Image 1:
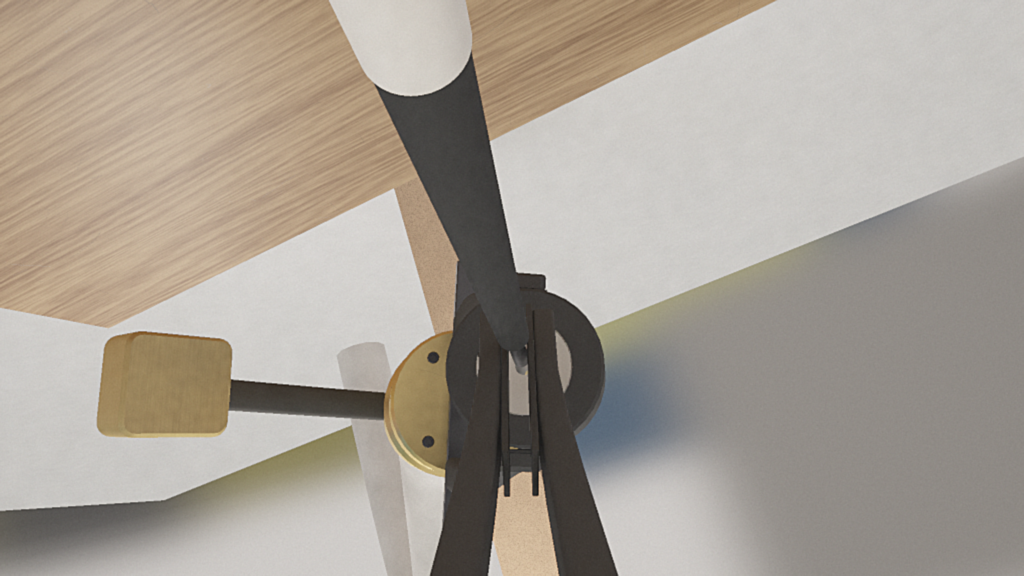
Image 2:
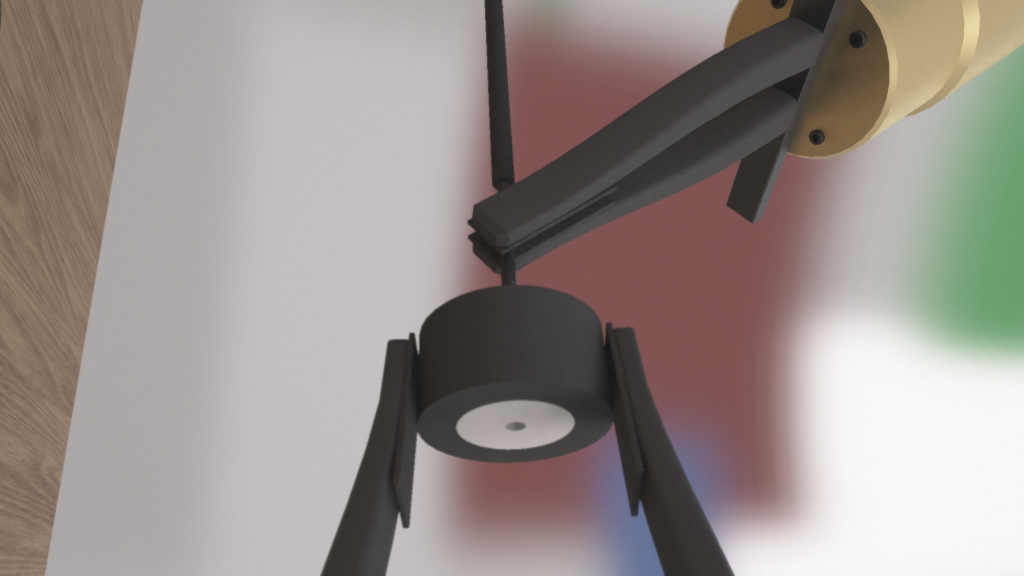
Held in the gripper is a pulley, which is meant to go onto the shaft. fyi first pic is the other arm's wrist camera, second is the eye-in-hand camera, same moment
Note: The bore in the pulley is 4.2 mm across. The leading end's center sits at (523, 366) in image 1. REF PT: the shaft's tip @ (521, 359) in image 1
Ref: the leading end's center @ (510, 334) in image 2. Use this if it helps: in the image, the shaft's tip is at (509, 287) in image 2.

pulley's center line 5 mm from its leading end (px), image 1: (525, 368)
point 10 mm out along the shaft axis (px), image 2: (511, 322)
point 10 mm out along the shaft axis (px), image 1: (523, 365)
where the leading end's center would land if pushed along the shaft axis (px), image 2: (508, 287)
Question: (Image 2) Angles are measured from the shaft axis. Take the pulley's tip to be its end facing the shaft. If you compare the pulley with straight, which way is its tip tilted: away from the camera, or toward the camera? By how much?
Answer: Toward the camera, 4 degrees
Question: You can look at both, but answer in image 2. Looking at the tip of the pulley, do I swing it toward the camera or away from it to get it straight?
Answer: Away
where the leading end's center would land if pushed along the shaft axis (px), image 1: (521, 359)
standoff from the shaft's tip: 13 mm
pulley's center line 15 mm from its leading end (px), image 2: (514, 397)
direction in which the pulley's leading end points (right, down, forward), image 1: [-0.13, -0.22, -0.97]
